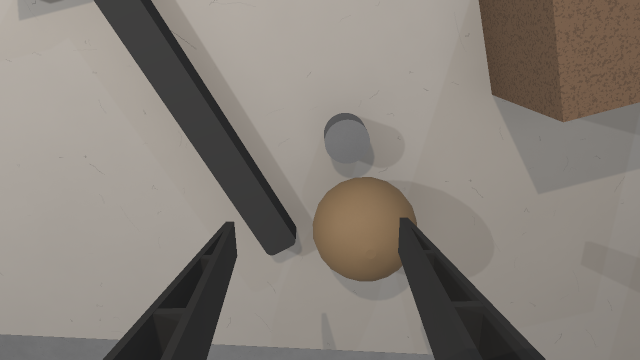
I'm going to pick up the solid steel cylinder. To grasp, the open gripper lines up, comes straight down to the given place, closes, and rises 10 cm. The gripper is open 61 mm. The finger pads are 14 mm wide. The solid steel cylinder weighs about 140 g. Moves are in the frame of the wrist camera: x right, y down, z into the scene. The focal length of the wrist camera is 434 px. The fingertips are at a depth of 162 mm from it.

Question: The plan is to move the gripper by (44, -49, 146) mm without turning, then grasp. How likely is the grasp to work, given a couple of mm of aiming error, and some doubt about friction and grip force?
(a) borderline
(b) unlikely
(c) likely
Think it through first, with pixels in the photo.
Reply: Open fingertips: (337, 142) and (423, 140)
Their height above the table: 14 mm
Way in: a finger hits the solid steel cylinder at (338, 156).
Answer: b
